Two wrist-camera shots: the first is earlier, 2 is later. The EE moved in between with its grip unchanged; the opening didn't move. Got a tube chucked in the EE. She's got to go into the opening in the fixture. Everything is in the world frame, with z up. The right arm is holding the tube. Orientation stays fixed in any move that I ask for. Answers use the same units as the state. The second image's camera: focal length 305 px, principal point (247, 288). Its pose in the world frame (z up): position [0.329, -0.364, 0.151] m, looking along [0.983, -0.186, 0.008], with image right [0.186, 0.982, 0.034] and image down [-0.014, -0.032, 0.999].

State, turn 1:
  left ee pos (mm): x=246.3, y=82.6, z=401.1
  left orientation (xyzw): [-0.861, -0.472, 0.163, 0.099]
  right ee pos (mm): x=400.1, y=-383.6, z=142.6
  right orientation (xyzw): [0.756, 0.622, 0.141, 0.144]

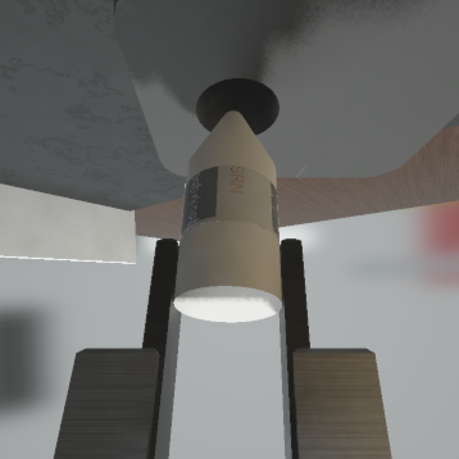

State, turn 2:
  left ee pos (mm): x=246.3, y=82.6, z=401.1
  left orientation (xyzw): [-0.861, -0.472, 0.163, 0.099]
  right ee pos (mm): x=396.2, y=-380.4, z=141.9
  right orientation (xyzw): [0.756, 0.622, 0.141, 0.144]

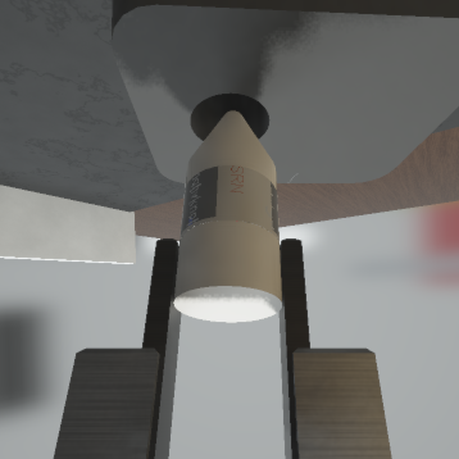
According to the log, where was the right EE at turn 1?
x=400.1, y=-383.6, z=142.6

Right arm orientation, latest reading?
[0.756, 0.622, 0.141, 0.144]
